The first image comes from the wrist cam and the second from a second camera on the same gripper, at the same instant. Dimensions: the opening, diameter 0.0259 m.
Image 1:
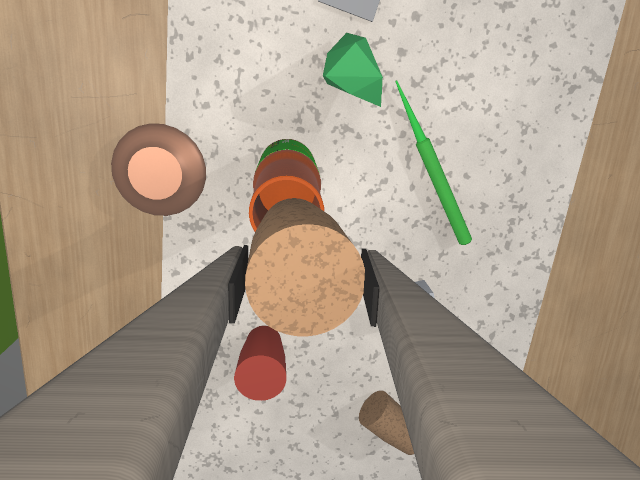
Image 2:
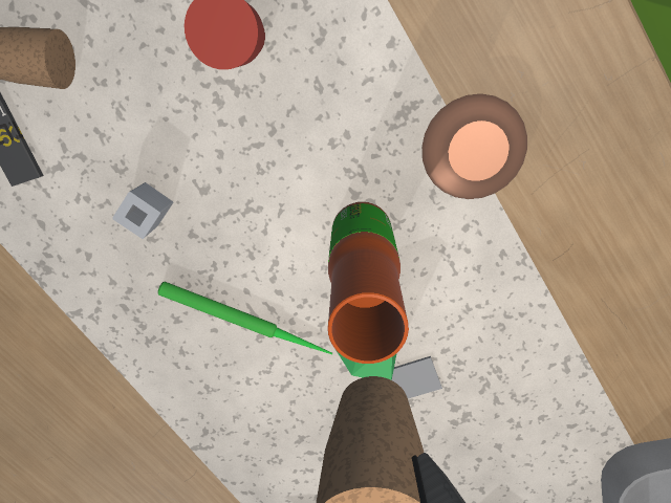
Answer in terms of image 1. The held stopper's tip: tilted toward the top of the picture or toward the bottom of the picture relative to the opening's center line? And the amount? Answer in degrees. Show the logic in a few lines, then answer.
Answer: Tip at (293, 229)
30 mm back along its center line: (301, 263)
If it were straight, that would be at (295, 263)
The difference has a component of 0.1 px toward the bottom of the picture
At about 3.78 px/mm, that's 0.1 / 3.78 = 0.0 mm
Its tail end leans asin(0.0 / 30) = 0° that way
Answer: 0°
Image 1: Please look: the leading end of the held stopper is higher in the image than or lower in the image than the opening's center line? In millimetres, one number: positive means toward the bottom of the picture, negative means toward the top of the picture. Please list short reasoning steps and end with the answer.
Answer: Tip at (293, 229), opening at (286, 213)
Gap along the axis ≈ 35.4 mm
Pushed straight in, it lands at (292, 203)
Its miss has a component of 10.4 px toward the top of the picture
Scale that way ≈ 2.57 px/mm
Offset = 10.4 / 2.57 = 4.0 mm
Answer: -4.0
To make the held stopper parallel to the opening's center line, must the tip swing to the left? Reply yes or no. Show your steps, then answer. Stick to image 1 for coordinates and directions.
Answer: Tip at (293, 229)
30 mm back along its center line: (301, 263)
If it were straight, that would be at (295, 263)
The difference has a component of 6.6 px to the right
At about 4.03 px/mm, that's 6.6 / 4.03 = 1.6 mm
Its tail end leans asin(1.6 / 30) = 3° that way, so its tip points to the left
Answer: No
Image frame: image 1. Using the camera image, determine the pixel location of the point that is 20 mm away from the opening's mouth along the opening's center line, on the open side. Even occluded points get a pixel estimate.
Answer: (286, 228)
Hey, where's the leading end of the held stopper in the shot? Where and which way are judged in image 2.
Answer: (374, 404)
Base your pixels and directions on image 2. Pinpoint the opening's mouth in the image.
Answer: (368, 329)
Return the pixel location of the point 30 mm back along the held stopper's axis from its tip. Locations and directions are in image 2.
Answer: (374, 487)
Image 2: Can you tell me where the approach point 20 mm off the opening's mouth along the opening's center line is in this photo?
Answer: (370, 361)
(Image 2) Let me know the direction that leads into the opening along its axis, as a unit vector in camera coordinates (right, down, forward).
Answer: [0.03, -0.36, 0.93]
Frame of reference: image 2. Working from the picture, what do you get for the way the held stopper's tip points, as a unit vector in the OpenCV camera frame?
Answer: [0.07, -0.39, 0.92]
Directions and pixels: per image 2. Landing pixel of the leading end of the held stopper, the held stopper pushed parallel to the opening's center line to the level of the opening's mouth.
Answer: (370, 341)
